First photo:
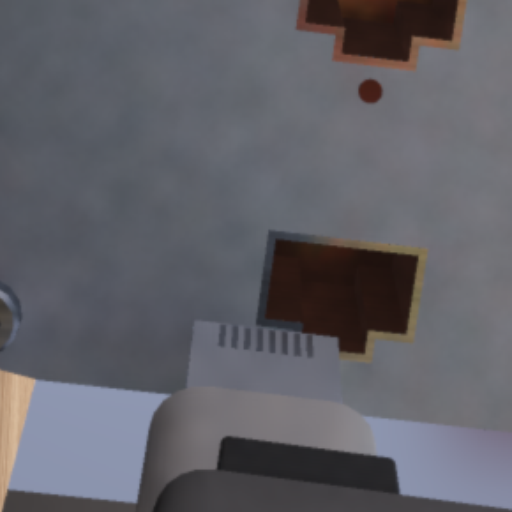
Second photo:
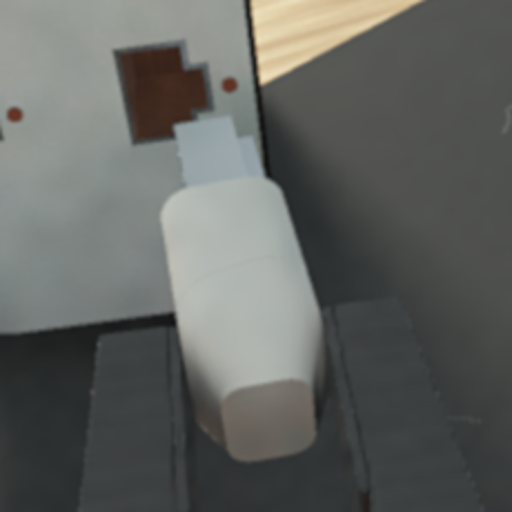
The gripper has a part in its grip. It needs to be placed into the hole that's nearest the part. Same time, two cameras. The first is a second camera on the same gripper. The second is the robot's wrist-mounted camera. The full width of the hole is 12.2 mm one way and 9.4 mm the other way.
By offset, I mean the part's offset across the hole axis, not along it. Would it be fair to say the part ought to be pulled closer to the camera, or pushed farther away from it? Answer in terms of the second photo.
pulled
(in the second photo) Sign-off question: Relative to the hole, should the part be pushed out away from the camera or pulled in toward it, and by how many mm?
In toward the camera, 5.8 mm
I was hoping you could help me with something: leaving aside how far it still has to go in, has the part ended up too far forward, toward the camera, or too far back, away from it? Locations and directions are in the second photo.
back
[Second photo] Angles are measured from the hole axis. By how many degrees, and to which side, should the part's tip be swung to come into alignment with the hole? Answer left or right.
4 degrees, right
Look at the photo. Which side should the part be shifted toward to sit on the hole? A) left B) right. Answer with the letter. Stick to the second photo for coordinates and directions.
A
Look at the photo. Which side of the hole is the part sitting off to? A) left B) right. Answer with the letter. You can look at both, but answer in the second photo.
B
